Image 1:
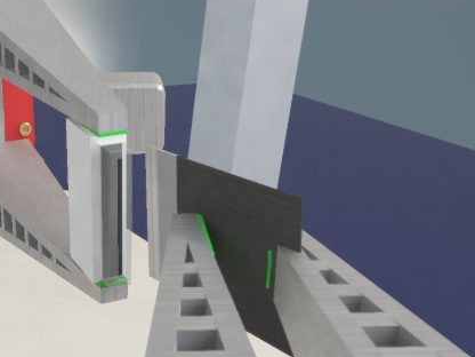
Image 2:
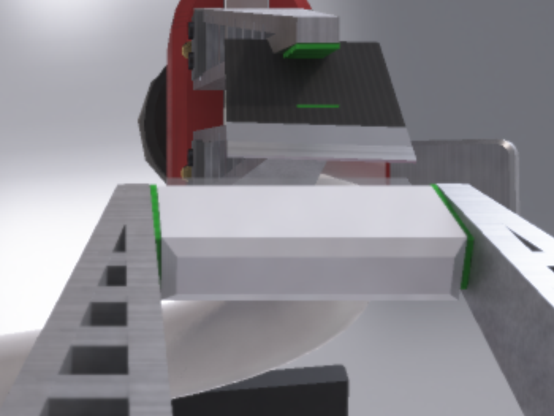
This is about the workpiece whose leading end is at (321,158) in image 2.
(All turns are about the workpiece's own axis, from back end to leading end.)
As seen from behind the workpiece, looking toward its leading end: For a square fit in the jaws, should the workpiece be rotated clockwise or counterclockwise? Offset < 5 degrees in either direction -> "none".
none
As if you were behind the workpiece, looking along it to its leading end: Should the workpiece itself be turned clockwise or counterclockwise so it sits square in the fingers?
Clockwise
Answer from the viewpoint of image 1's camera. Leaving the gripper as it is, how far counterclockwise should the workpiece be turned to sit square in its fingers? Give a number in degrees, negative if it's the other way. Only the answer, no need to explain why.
-2
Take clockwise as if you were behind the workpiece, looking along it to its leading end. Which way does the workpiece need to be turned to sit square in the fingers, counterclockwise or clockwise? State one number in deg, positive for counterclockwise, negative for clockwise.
-2
